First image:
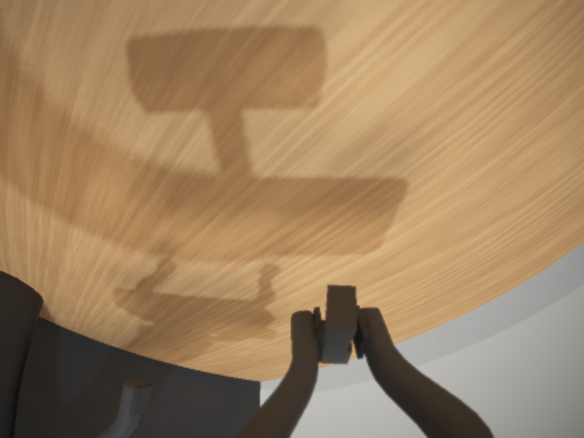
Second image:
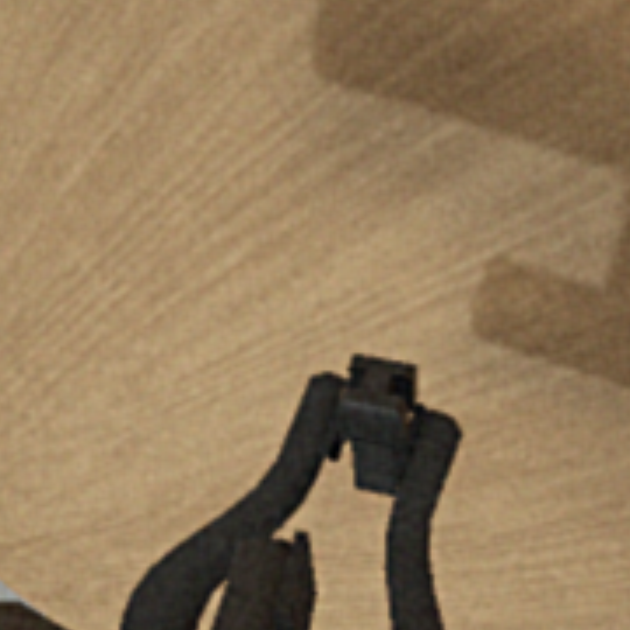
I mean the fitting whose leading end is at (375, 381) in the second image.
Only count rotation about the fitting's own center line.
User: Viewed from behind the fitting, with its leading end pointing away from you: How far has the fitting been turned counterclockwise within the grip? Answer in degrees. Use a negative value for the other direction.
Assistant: -9
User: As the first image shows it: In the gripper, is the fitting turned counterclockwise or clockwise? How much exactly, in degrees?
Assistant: 9° clockwise
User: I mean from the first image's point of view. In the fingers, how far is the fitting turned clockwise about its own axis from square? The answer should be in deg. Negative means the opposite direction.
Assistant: +9
